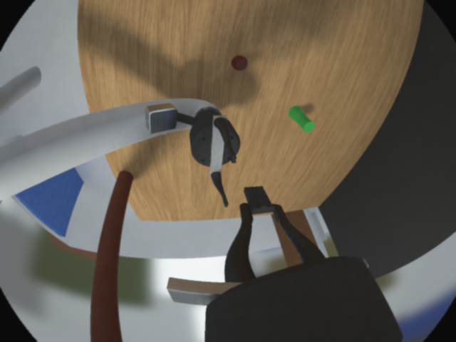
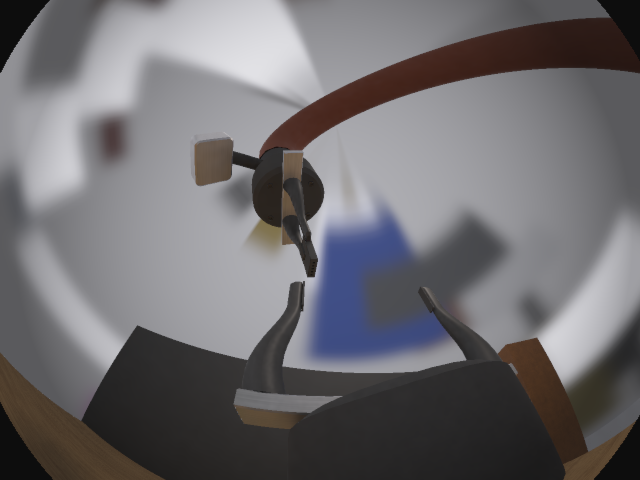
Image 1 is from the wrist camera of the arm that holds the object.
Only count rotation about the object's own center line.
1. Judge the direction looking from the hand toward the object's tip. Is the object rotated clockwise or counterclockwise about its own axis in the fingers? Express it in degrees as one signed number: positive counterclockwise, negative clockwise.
5
